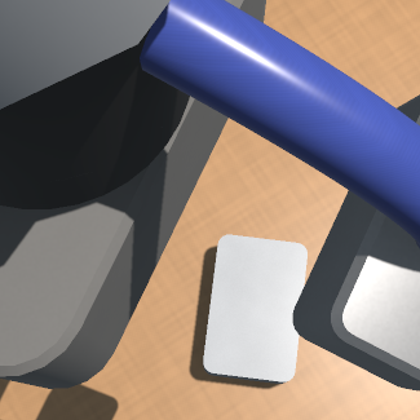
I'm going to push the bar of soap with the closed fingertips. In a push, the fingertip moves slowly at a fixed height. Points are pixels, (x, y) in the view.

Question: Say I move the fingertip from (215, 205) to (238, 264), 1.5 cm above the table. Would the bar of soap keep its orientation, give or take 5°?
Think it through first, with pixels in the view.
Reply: In the view, it goes mostly down.
The center of mass is at (254, 309).
The push's line passes through the center of mass.
Pushing down, through the center of mass, slides it with almost no turn.
Answer: Yes
